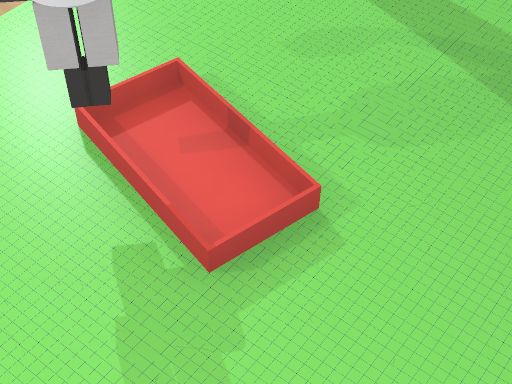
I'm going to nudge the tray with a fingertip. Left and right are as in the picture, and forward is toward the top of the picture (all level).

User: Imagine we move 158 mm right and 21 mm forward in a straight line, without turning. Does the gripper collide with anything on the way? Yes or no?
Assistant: No
